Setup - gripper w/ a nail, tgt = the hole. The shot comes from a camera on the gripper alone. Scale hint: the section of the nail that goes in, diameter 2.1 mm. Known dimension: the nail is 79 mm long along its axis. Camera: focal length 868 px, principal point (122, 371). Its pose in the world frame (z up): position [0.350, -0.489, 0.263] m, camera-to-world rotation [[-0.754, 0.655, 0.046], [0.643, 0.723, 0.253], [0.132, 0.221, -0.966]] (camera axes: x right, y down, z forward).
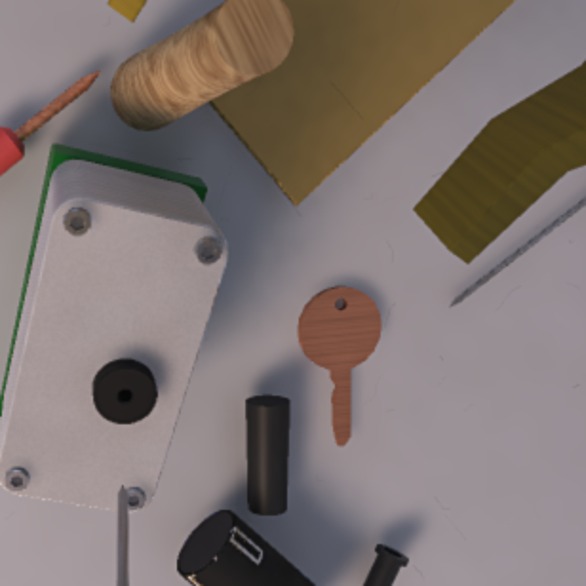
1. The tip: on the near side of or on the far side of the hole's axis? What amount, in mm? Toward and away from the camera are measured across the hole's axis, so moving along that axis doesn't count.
1.4 mm to the near side

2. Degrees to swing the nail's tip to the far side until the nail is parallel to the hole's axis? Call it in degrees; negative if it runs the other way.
1

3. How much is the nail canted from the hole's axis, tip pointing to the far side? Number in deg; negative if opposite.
-1

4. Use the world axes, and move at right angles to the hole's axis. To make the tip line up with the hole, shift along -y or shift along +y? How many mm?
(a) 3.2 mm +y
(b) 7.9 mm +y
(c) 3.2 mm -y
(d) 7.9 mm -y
a

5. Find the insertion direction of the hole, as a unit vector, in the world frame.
[-0.17, -0.13, -0.98]

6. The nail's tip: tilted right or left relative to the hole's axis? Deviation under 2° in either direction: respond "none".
Right

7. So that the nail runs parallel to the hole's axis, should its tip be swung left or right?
Left

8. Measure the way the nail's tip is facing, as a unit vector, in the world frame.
[-0.25, -0.10, -0.96]

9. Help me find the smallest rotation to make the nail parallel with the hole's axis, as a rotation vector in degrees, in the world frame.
[-2, -4, 1]

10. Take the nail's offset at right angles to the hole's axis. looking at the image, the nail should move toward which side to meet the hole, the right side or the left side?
the right side

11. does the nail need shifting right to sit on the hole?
yes
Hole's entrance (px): (125, 396)
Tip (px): (122, 485)
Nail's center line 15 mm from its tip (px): (122, 532)
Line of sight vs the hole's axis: 27°
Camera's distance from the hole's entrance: 20.8 cm
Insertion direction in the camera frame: [-0.08, -0.42, 0.90]

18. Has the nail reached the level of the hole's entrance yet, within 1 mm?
No
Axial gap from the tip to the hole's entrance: 40.4 mm
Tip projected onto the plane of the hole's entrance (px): (109, 394)
